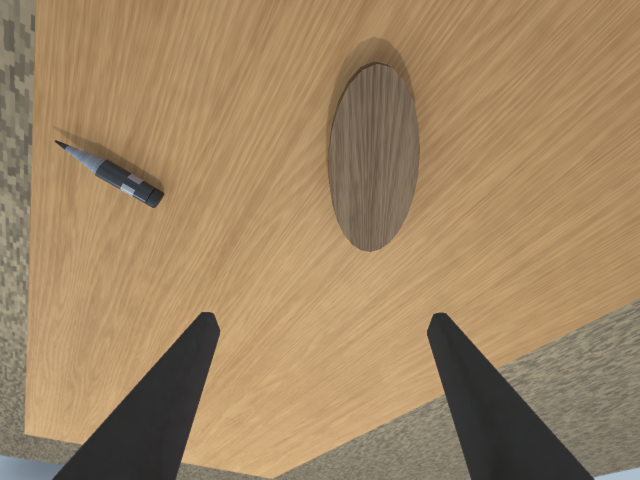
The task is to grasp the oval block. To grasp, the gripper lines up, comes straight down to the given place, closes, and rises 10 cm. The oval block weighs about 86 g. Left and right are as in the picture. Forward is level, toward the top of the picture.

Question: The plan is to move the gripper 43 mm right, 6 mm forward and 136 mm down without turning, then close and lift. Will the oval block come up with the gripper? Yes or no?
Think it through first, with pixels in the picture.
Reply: Open fingertips: [315, 180] and [435, 180]
Their height above the table: 24 mm
Way in: clear.
Between the pads: nothing. They close 10 mm short of it.
Answer: No
